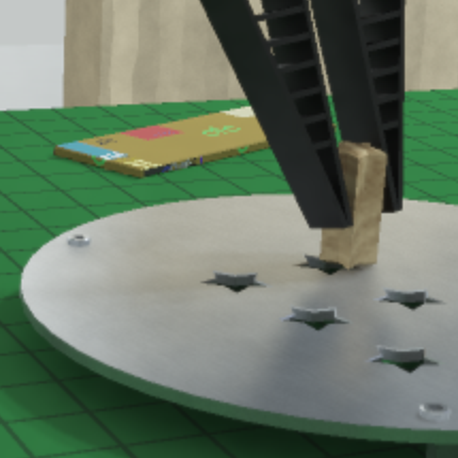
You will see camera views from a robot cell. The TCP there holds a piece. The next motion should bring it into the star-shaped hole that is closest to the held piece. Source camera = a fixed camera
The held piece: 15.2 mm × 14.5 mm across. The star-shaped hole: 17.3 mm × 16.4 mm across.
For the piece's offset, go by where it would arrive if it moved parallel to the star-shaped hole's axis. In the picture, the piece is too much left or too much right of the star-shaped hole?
Too much right
